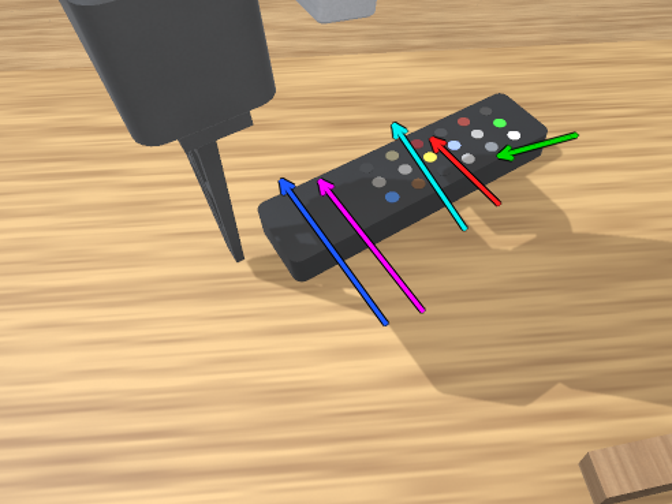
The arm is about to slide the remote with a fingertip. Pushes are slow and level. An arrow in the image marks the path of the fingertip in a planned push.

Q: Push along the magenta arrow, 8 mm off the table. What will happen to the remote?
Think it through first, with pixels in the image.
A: The push goes from (422, 310) to (320, 181).
In the image, it goes mostly up.
The center of mass is at (411, 177).
The push's line passes left of the center of mass.
Pushing up, left of the center of mass, turns it clockwise.
Answer: It slides, and turns clockwise by about 30° (seen from above).
